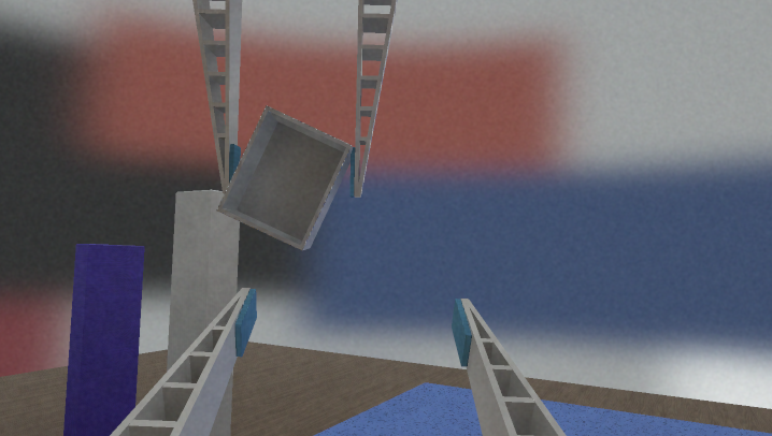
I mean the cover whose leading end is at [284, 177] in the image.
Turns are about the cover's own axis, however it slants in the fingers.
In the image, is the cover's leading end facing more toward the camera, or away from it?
Toward

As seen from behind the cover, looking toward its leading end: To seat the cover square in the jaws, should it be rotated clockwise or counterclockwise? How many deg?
24° clockwise
